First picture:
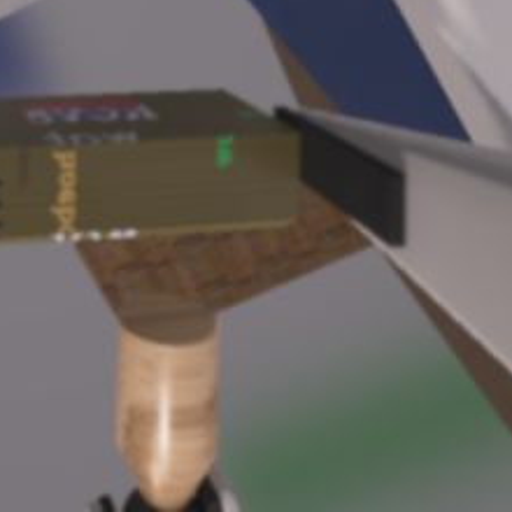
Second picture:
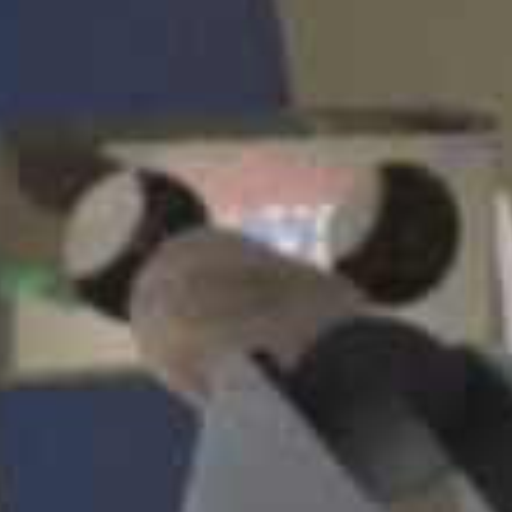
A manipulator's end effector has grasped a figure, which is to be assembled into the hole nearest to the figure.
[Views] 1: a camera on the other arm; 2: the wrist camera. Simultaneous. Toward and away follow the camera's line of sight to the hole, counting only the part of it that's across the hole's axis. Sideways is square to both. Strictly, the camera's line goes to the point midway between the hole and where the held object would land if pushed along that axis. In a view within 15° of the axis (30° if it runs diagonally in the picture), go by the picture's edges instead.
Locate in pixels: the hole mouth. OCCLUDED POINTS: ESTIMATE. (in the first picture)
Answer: [167, 201]
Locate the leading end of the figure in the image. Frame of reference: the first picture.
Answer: [168, 316]
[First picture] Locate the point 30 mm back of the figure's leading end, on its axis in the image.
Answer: [165, 481]
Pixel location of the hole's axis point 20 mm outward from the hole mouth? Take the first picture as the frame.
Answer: [165, 311]
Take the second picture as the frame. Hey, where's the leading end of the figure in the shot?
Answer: [207, 308]
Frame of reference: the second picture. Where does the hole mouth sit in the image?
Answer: [141, 247]
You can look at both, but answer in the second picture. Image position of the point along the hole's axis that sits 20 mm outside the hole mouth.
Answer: [204, 282]
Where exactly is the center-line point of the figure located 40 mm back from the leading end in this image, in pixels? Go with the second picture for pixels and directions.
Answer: [382, 412]
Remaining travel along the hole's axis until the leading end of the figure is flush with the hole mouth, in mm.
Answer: 19.5 mm
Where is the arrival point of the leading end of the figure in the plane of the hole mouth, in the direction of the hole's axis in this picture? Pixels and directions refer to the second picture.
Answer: [146, 271]
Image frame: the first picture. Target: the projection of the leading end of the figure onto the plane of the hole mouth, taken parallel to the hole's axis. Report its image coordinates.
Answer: [170, 207]
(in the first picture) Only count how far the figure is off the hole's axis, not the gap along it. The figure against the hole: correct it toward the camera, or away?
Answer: away
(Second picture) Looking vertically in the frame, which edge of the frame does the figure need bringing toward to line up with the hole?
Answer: The top edge
